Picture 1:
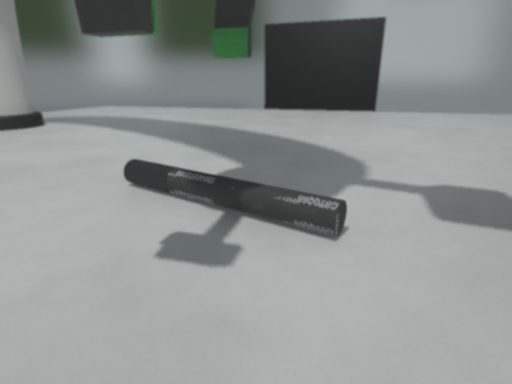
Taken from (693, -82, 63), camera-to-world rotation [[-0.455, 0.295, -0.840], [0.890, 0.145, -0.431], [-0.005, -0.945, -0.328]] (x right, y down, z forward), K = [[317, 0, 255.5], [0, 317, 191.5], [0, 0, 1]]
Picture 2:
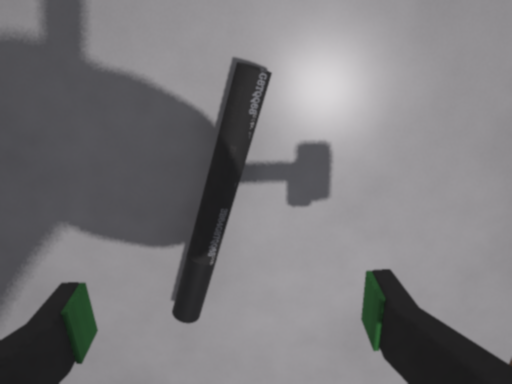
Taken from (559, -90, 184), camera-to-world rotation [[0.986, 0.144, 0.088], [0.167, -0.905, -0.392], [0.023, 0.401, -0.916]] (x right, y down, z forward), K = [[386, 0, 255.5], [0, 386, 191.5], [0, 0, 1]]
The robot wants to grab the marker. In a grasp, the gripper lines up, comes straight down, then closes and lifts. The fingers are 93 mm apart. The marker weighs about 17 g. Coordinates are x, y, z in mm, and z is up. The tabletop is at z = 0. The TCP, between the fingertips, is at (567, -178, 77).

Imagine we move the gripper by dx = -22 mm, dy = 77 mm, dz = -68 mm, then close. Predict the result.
It slips out as the fingers close.

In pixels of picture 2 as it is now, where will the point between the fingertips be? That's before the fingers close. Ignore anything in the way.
(208, 43)

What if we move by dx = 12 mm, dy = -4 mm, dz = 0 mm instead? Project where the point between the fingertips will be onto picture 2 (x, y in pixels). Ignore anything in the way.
(261, 313)

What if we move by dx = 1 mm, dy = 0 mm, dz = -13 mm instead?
(231, 277)

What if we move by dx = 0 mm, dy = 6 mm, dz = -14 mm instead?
(232, 263)

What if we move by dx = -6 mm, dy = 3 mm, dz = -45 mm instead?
(218, 228)

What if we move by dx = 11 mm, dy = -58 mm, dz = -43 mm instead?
(237, 338)
